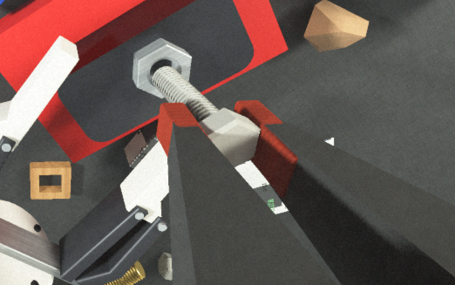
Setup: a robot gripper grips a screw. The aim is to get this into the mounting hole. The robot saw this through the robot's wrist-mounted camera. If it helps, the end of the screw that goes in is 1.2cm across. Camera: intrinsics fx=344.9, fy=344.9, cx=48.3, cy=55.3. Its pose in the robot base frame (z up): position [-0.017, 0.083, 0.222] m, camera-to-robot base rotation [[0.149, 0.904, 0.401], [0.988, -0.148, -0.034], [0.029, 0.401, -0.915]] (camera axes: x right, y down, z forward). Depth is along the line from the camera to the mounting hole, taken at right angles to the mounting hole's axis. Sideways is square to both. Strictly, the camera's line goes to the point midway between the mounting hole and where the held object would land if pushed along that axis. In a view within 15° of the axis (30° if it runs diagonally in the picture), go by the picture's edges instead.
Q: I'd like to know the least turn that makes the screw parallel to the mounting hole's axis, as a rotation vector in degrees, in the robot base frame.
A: [6, -1, 0]

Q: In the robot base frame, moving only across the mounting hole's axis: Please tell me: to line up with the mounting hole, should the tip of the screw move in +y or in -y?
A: +y

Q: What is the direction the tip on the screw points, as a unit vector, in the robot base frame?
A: [-0.01, -0.10, -0.99]

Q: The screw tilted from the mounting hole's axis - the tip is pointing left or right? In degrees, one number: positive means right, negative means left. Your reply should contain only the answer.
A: -5

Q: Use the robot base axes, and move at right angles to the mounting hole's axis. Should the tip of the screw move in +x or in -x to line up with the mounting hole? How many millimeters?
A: 0.3 mm -x

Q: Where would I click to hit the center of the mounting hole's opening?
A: [164, 72]

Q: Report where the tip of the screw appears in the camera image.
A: [164, 77]

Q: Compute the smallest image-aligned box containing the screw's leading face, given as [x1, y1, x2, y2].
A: [152, 65, 176, 88]

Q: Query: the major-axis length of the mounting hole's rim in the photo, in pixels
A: 27

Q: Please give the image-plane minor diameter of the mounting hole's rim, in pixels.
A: 22

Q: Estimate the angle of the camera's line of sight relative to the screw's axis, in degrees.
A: 37

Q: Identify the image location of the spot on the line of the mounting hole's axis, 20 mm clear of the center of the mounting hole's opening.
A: [180, 94]

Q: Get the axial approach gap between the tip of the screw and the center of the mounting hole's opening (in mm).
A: 3.6

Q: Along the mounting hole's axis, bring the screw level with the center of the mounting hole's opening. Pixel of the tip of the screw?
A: [161, 73]

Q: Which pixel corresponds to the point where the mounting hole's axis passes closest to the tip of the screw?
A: [166, 76]
